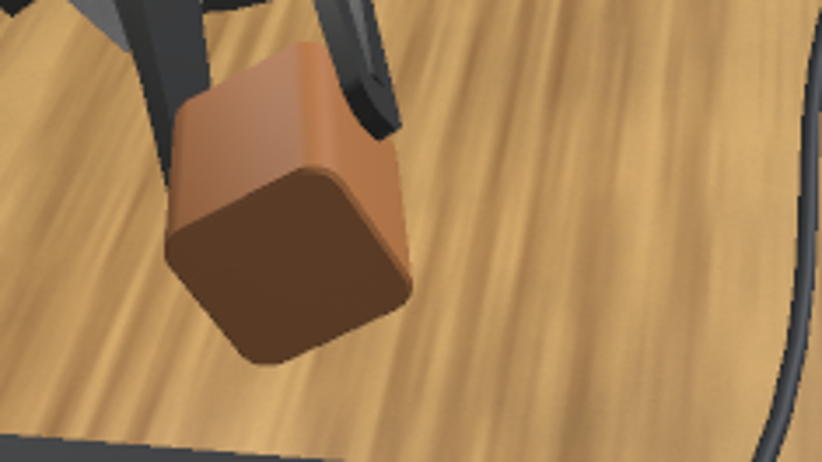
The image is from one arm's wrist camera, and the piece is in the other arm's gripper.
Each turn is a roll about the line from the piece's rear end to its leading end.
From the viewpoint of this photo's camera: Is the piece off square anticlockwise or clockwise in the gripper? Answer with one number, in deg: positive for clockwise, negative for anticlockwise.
5
